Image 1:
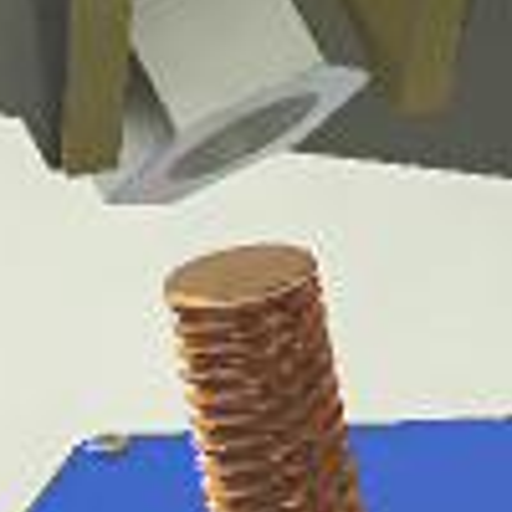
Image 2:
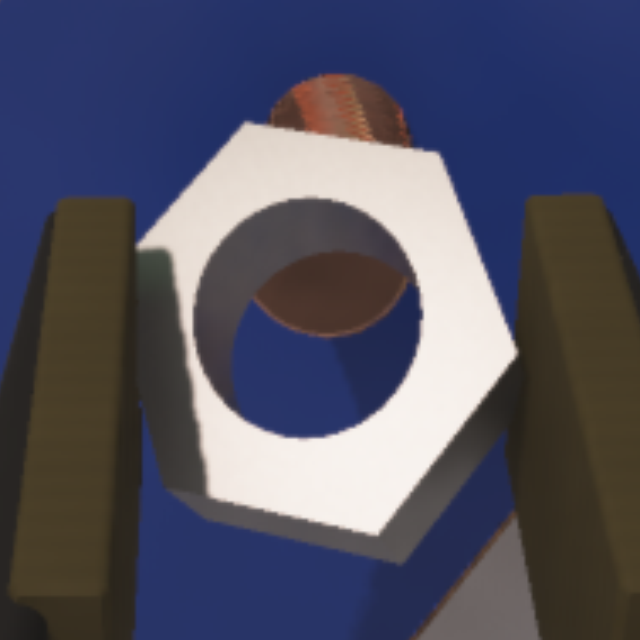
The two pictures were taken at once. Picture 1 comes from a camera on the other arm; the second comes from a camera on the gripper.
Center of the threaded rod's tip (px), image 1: (237, 269)
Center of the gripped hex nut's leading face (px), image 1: (243, 138)
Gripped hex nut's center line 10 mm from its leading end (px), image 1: (194, 50)
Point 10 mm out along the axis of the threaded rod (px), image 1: (219, 175)
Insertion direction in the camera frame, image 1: [0.23, 0.93, 0.30]
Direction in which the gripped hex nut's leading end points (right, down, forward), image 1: [0.43, 0.87, -0.24]
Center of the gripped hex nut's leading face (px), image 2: (336, 359)
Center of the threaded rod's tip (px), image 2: (323, 247)
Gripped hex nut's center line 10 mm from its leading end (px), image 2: (314, 326)
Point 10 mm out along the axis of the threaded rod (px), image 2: (317, 286)
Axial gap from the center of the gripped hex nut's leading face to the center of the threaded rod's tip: 14 mm
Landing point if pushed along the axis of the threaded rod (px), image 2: (342, 297)
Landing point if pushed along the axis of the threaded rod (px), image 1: (269, 275)

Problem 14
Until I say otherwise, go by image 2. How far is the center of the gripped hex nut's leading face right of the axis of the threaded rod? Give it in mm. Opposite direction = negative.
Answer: 2

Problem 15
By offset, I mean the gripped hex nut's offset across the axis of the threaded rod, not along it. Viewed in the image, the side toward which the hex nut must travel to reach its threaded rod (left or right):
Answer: Left

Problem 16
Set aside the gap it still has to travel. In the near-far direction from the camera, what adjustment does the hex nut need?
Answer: Move it nearer the camera.

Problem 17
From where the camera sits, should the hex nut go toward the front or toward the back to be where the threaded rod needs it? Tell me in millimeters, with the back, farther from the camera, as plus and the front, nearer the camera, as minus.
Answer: -4 mm

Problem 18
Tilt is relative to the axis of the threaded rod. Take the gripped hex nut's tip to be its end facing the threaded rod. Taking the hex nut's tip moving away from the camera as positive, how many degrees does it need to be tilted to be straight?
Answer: -32.0°

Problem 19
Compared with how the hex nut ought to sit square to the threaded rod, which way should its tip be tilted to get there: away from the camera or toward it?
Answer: Toward it

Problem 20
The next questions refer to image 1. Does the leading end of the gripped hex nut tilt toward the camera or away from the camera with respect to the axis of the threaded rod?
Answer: Toward

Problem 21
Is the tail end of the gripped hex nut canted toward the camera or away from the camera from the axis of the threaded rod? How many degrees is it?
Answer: Away, 29.4°

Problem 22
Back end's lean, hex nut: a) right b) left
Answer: b

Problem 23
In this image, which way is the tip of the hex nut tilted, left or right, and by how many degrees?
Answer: Right, 17.1 degrees
